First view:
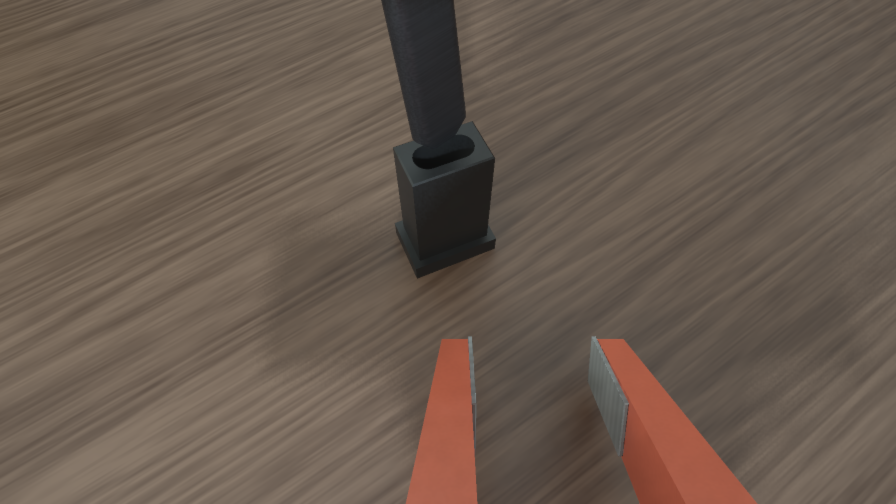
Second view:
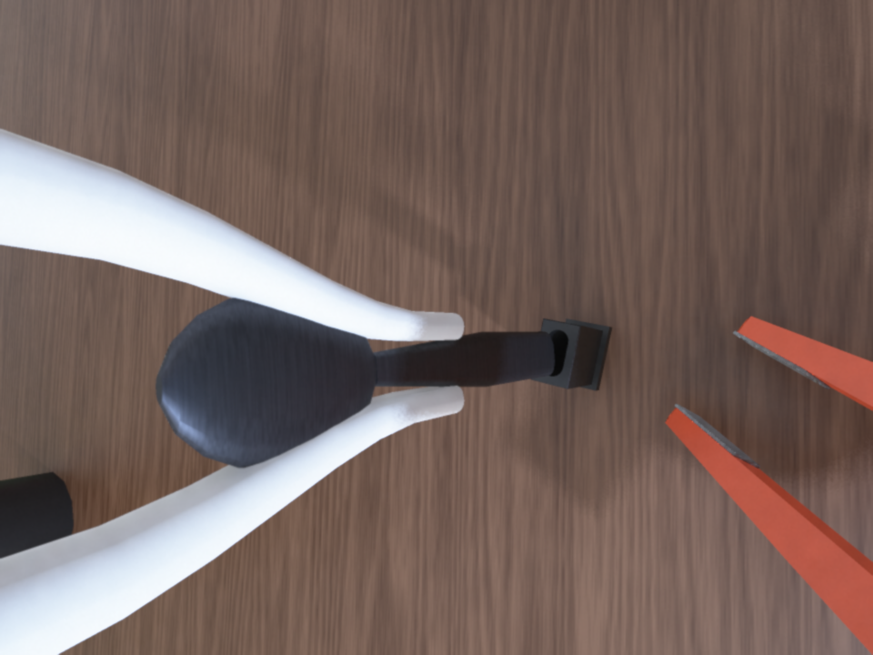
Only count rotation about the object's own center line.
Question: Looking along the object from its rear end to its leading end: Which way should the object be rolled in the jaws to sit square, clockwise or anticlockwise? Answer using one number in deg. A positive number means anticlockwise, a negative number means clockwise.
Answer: -5.0
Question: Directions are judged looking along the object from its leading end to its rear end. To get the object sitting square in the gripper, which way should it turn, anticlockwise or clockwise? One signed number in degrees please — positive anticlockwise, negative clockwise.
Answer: +5.0
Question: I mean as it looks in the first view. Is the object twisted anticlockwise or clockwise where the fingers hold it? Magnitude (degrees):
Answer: Anticlockwise, 5.0°
